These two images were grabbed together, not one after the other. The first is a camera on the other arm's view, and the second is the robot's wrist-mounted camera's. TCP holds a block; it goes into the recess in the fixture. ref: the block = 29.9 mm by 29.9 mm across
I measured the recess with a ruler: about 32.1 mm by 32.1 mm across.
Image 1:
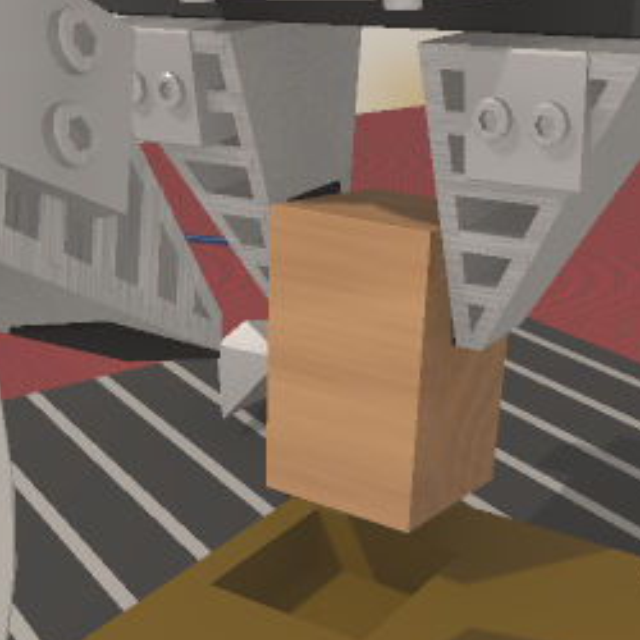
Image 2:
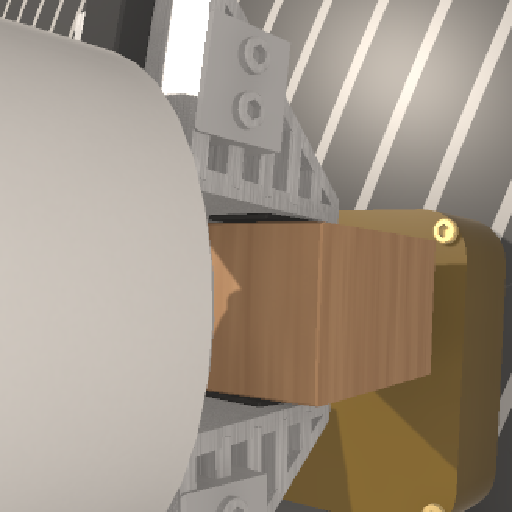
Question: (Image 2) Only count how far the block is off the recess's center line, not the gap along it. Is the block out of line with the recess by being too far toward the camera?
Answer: Yes

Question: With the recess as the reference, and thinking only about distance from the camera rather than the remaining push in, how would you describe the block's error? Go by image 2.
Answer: Closer to the camera than the target

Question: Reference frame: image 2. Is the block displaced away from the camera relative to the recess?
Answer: No

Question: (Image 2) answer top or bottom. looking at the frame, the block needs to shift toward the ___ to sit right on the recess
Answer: top

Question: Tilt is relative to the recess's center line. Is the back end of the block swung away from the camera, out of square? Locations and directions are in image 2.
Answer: No

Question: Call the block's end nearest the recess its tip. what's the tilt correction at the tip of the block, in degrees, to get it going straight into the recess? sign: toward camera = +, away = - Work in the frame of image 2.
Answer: +6.4°
